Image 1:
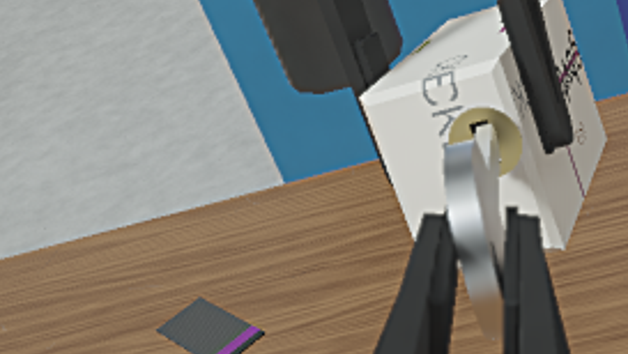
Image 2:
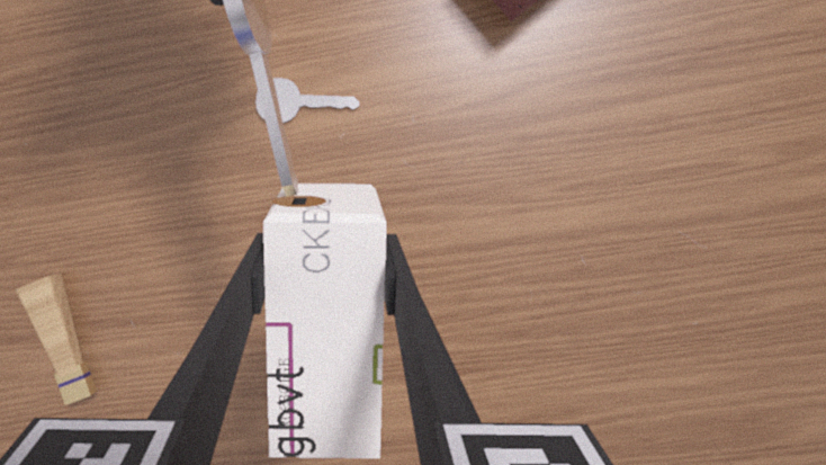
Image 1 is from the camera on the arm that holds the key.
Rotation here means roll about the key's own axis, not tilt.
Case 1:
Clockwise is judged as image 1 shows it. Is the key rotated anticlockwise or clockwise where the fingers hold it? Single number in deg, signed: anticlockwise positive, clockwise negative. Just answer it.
15
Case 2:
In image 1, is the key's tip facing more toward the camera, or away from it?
away
